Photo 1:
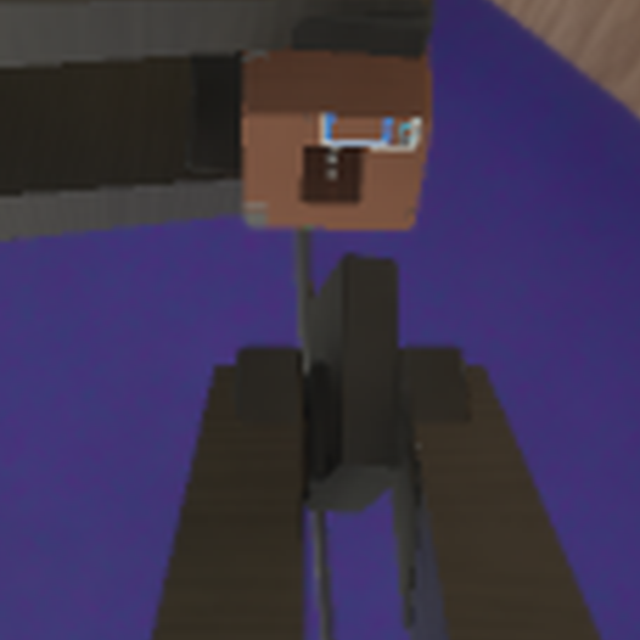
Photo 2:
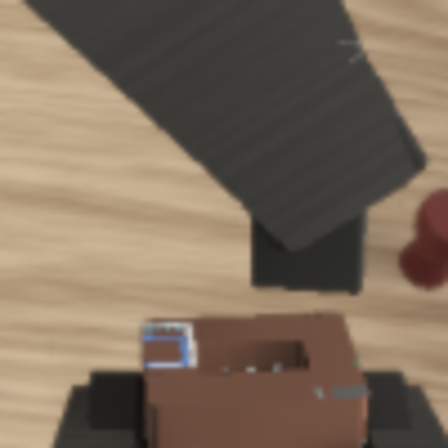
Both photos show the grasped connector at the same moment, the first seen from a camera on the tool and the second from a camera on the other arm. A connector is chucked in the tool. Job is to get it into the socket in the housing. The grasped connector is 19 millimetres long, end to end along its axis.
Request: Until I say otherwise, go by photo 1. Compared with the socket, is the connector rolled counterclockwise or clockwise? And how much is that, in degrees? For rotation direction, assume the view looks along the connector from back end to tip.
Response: clockwise, 16°
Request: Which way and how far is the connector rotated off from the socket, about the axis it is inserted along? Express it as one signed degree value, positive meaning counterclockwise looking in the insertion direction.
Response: -16°
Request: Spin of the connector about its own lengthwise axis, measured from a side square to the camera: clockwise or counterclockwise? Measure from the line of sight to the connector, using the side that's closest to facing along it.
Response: clockwise
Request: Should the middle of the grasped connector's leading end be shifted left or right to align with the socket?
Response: left
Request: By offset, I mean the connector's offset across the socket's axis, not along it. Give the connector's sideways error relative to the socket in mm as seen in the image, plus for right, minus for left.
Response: +2 mm
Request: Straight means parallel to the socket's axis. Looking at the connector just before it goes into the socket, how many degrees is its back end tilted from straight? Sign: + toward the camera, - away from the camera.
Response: +2°
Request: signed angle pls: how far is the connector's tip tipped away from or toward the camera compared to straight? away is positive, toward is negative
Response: +2°
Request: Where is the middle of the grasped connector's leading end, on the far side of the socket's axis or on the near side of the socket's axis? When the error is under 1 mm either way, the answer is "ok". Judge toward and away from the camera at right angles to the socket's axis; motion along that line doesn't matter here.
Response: far side
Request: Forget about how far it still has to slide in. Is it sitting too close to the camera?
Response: No
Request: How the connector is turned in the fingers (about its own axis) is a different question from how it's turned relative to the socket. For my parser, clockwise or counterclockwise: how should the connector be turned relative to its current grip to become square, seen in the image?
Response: counterclockwise
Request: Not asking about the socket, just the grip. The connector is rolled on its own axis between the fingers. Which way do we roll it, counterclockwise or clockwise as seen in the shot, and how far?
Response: Counterclockwise, 15°
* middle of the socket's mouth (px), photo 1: (333, 176)
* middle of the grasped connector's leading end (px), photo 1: (352, 281)
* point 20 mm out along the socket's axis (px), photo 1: (330, 397)
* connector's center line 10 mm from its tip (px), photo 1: (352, 388)
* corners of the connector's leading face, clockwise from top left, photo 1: (344, 250), (400, 259), (361, 309), (307, 301)
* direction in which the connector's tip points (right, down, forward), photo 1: [0.02, -0.92, 0.40]
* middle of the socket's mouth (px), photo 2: (251, 356)
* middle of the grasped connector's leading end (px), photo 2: (308, 279)
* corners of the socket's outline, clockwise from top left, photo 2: (193, 343), (302, 339), (310, 369), (198, 374)
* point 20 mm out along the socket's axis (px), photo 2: (257, 170)
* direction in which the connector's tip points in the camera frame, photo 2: [0.04, 0.81, 0.58]
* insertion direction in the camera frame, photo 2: [0.00, 0.81, 0.58]
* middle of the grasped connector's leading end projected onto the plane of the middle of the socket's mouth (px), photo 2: (304, 343)
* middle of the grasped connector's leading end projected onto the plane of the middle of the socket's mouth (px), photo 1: (353, 205)
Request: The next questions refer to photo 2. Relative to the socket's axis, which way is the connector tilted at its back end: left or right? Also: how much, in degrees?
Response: left, 2°
